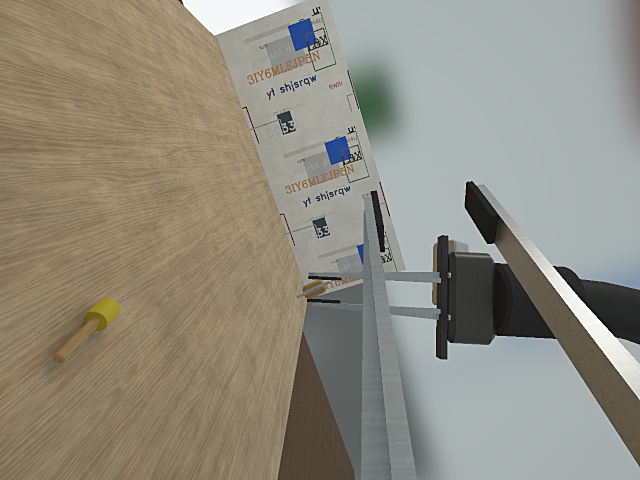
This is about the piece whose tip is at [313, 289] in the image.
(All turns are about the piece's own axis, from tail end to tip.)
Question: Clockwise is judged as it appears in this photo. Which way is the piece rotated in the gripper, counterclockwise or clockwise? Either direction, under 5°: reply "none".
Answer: counterclockwise
